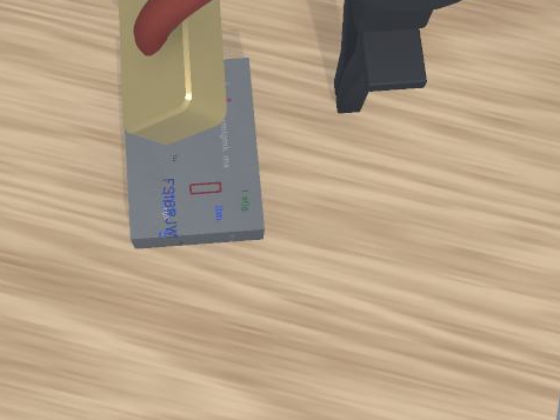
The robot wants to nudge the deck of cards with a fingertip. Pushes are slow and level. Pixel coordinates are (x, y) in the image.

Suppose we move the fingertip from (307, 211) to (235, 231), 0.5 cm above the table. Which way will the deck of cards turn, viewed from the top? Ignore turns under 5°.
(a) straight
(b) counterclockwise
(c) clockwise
c
